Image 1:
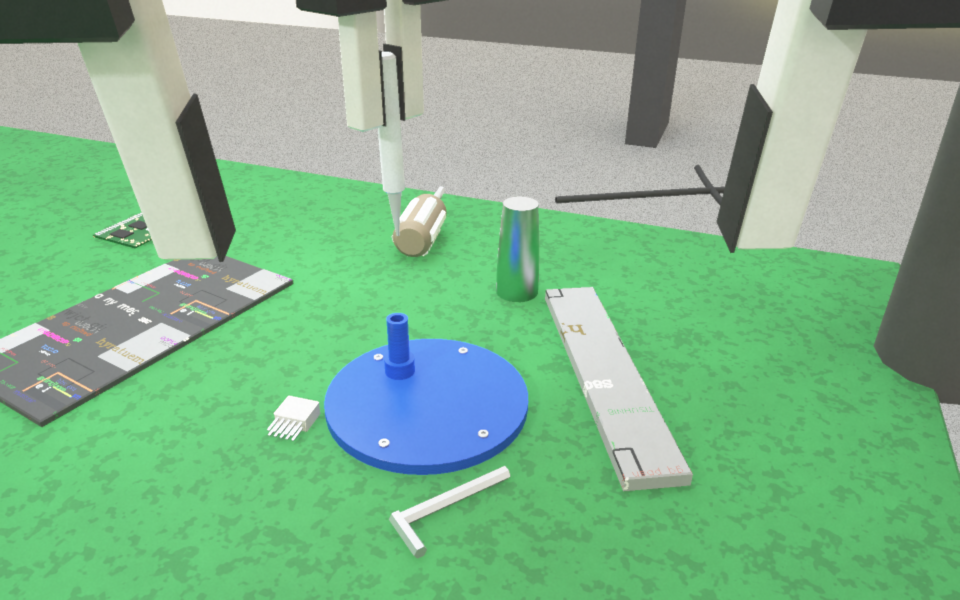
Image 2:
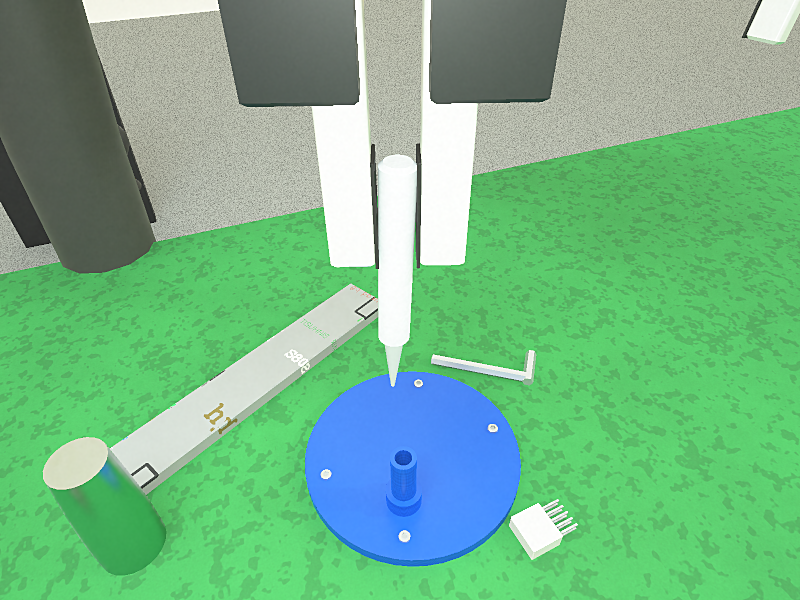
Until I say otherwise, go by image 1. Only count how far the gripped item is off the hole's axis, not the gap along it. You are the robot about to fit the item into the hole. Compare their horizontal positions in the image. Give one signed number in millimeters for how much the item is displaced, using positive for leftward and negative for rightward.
-2.0 mm

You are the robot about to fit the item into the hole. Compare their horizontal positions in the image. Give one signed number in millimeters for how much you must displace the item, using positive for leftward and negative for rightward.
+2.0 mm

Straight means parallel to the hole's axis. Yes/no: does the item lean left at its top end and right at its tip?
yes

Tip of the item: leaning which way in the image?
Right

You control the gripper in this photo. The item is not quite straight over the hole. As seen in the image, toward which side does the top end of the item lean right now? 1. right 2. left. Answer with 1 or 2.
2

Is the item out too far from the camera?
Yes
